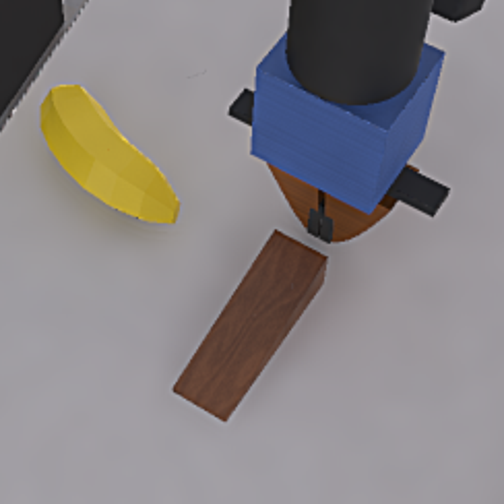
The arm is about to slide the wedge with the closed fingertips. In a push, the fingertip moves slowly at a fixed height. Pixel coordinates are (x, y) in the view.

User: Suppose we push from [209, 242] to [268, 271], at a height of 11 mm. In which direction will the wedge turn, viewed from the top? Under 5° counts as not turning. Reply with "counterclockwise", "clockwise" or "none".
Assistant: clockwise
